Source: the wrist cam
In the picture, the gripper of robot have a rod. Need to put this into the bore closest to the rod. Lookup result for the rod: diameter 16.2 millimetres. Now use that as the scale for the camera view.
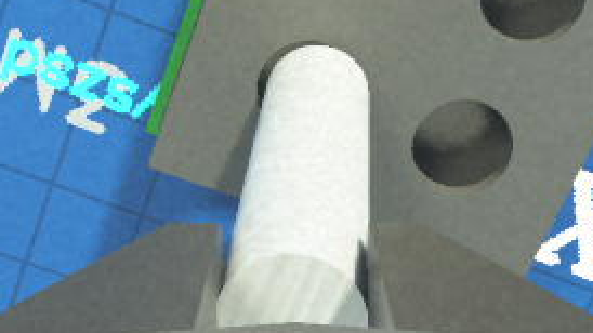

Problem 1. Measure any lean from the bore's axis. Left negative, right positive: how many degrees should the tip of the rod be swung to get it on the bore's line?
-3°
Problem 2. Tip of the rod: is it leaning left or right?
Right.
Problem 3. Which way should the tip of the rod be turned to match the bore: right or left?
Left
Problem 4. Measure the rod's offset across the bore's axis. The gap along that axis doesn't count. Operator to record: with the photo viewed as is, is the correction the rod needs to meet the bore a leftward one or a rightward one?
Leftward
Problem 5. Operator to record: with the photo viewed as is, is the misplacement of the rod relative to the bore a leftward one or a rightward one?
Rightward
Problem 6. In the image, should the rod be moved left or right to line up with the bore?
Left
